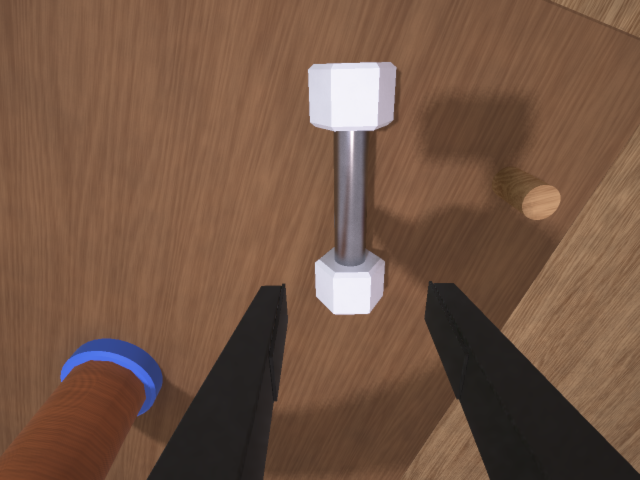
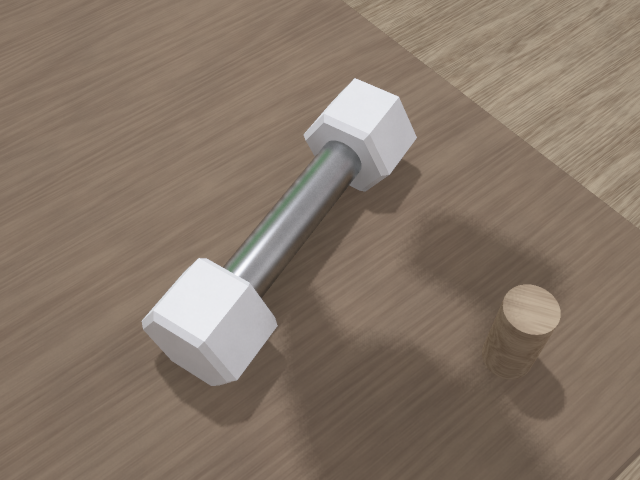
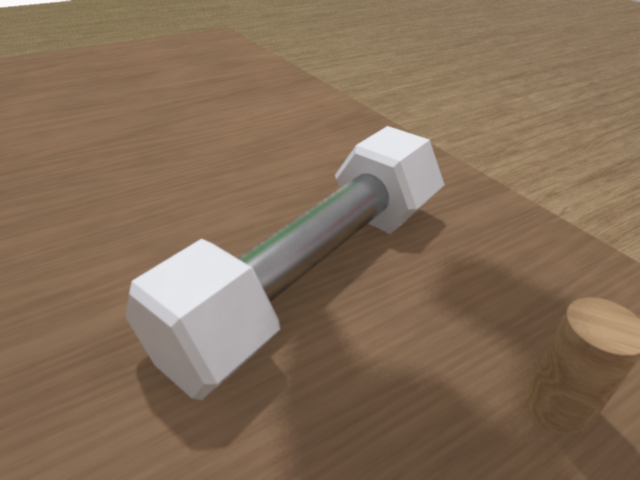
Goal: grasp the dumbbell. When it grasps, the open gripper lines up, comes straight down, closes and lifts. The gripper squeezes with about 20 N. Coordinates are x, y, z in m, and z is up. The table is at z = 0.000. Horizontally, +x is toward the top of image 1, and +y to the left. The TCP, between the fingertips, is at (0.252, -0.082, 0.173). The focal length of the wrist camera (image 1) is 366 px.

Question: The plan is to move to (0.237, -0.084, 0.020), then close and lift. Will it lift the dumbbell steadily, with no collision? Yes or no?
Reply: Yes
